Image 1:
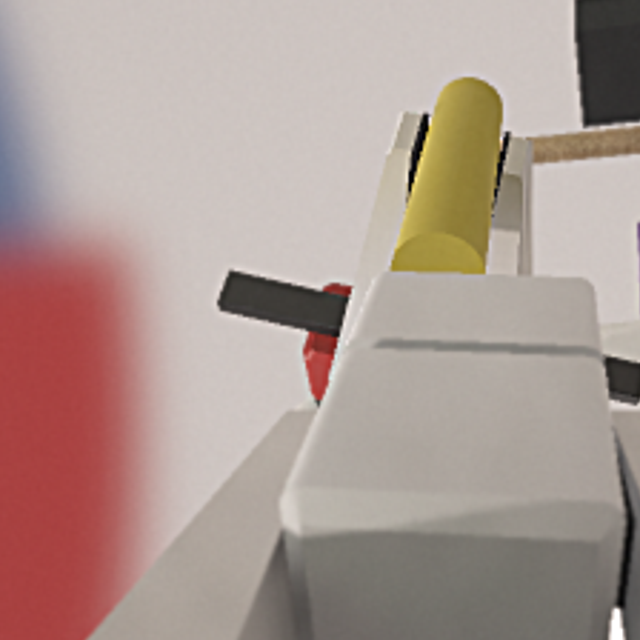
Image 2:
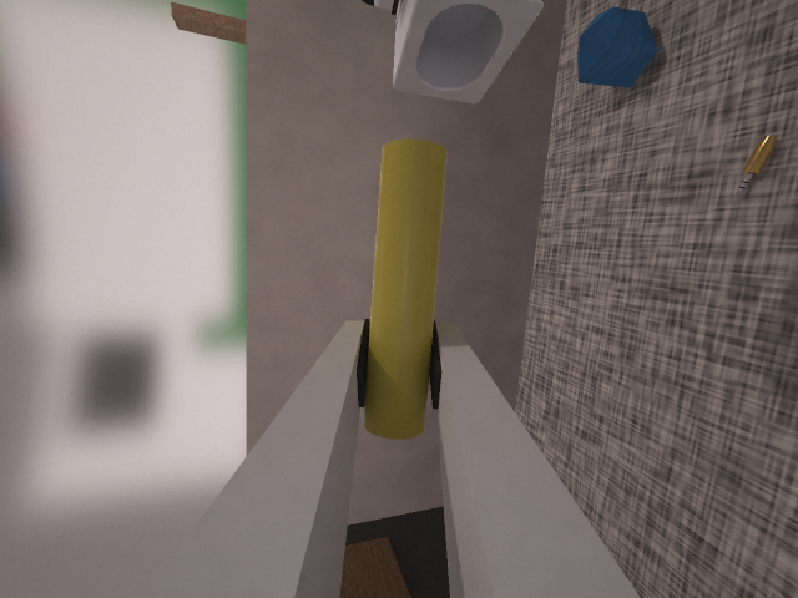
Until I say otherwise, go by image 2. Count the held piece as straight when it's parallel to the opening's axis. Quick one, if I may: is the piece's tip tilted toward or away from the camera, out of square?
Toward
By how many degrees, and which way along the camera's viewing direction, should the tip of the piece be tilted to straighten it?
9° away from the camera
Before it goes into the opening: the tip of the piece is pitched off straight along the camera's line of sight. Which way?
Toward the lens
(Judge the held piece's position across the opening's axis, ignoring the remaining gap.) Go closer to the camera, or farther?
Farther.
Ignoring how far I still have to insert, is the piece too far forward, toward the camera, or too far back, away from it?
It's too far forward.
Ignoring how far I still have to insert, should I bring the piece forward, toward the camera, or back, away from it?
I should bring it back.
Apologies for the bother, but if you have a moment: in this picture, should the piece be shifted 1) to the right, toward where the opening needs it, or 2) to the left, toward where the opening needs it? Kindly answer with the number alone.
1
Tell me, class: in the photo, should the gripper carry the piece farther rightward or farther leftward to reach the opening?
It should carry it farther rightward.
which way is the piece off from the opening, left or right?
left
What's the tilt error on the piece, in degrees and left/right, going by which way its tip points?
2° right
